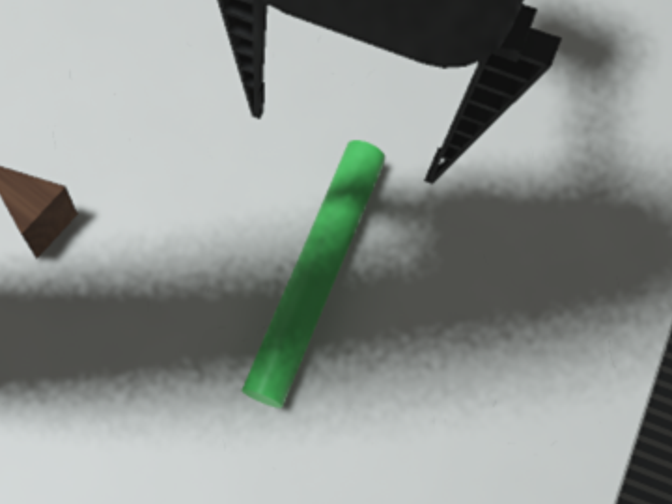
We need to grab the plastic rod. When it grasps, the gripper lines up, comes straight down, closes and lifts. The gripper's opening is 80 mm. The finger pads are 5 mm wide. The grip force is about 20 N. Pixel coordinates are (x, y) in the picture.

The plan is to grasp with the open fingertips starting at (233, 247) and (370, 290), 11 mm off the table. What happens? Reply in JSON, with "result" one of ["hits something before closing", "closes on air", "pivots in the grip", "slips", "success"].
{"result": "success"}
